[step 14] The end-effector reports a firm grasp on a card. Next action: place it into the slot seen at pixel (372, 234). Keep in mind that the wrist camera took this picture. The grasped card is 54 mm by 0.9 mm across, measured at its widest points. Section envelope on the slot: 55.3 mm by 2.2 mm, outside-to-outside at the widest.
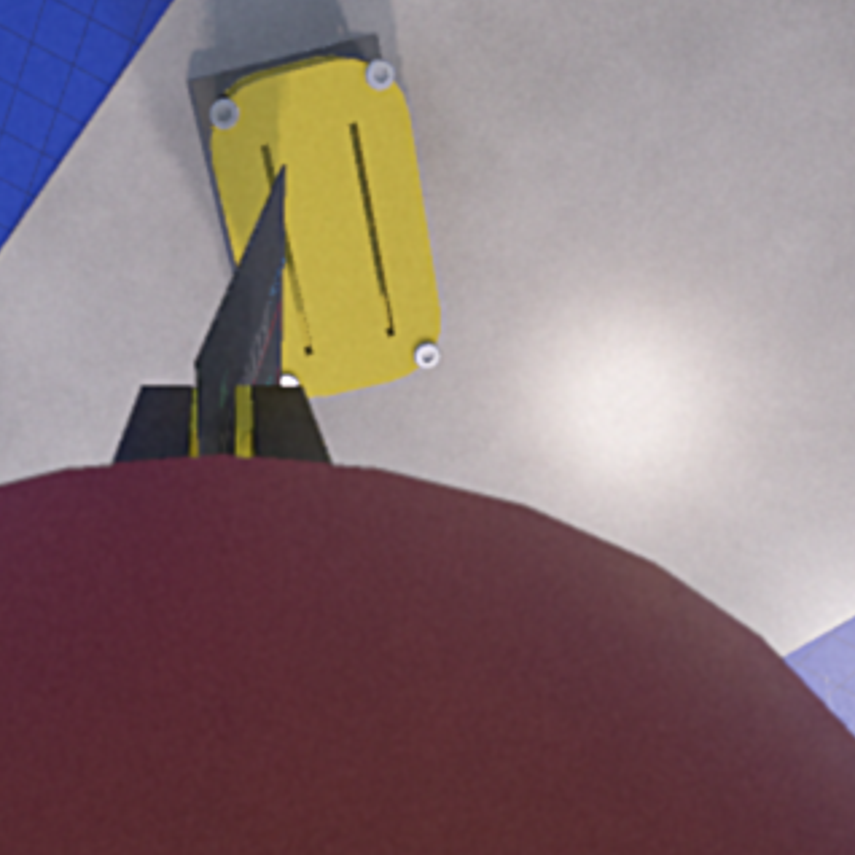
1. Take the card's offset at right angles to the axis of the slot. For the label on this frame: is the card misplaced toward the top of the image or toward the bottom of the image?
Bottom
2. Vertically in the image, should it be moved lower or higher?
Higher
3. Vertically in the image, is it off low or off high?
Low
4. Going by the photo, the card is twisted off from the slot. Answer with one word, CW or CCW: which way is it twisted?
CW
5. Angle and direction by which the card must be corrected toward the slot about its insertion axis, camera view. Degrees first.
13° counterclockwise
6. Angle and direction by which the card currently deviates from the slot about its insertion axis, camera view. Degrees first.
13° clockwise
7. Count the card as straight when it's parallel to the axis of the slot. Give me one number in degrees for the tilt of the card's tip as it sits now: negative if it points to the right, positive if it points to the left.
-11°
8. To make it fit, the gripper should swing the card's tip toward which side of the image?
Left
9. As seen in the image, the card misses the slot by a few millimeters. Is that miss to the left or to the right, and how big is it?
To the left, 24.5 mm
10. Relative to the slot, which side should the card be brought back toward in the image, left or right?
Right
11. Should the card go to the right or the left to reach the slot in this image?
The right
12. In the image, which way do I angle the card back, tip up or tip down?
Tip down
